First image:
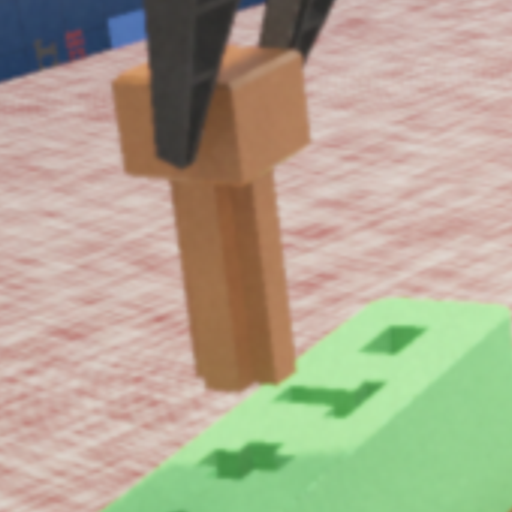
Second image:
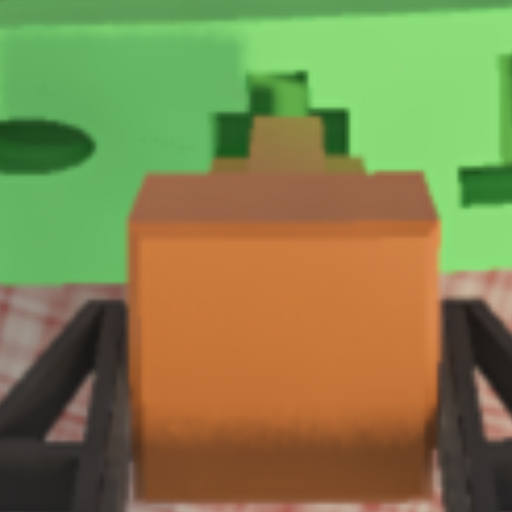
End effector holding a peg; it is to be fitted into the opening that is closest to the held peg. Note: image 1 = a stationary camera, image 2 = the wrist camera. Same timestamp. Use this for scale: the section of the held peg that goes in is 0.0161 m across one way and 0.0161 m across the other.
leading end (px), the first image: (246, 374)
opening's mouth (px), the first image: (245, 460)
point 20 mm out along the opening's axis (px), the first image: (229, 354)
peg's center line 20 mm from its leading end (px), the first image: (233, 266)
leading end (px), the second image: (288, 189)
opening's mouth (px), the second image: (279, 140)
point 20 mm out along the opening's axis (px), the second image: (278, 176)
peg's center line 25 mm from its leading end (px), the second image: (286, 254)
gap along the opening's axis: 16.1 mm
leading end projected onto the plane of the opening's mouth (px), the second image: (288, 159)
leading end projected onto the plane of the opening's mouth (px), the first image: (259, 459)

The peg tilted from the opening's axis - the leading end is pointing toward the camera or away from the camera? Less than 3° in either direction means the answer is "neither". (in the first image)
neither

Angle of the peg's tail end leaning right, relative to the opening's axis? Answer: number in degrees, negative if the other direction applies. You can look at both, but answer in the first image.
1

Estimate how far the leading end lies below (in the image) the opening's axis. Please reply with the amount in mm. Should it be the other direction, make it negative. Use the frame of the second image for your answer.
2.2

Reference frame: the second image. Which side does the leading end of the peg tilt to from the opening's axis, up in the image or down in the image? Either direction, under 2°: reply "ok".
ok

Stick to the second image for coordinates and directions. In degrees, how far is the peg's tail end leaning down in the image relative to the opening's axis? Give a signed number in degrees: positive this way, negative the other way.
1
